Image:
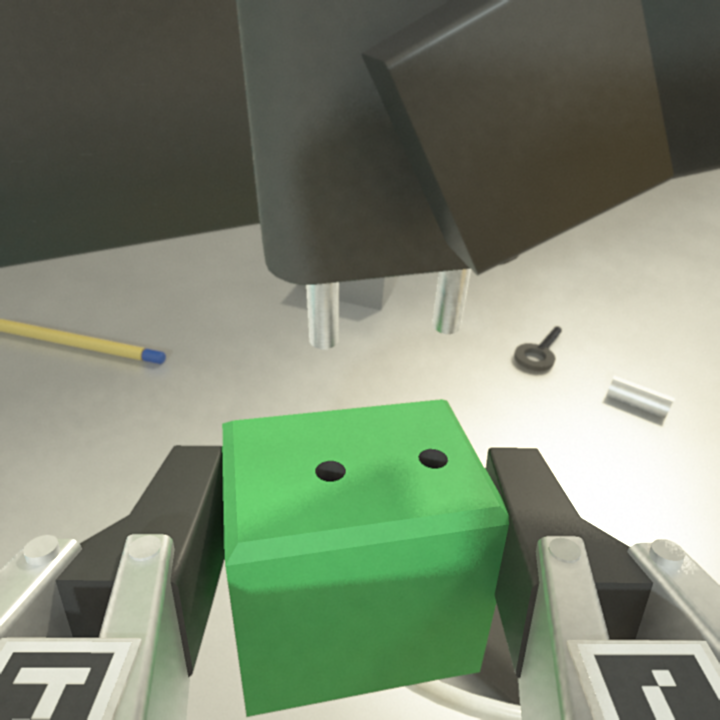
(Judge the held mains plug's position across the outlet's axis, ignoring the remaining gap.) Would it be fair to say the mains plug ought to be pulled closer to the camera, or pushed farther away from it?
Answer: pushed
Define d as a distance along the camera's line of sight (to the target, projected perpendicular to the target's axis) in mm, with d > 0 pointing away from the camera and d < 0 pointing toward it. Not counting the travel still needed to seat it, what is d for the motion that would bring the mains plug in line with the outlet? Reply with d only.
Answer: 2
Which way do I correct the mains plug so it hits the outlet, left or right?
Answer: right
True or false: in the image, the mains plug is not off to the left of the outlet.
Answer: False
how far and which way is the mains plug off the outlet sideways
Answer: 1 mm left
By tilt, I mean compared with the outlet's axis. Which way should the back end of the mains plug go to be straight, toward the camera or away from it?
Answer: Away from the camera, by 10.4°.
